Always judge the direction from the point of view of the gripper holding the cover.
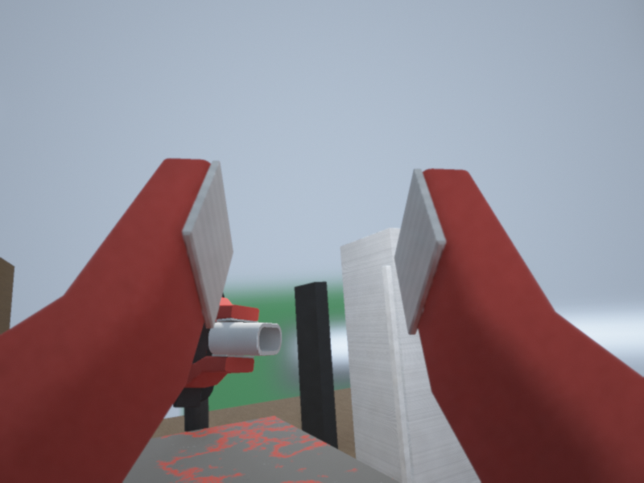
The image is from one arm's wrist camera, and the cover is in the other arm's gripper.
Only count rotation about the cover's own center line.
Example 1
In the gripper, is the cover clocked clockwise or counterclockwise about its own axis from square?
Clockwise
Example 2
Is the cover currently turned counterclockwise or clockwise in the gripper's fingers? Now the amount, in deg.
Clockwise, 4°
